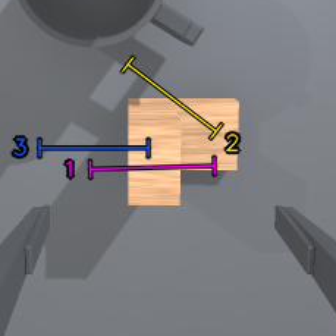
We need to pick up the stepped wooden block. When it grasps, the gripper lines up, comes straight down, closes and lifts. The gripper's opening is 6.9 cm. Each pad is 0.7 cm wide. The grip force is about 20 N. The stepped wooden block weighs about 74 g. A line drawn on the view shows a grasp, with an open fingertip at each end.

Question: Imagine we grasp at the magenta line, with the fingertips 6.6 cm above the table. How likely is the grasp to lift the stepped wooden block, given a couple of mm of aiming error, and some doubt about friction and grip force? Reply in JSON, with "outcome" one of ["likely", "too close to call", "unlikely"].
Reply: {"outcome": "likely"}
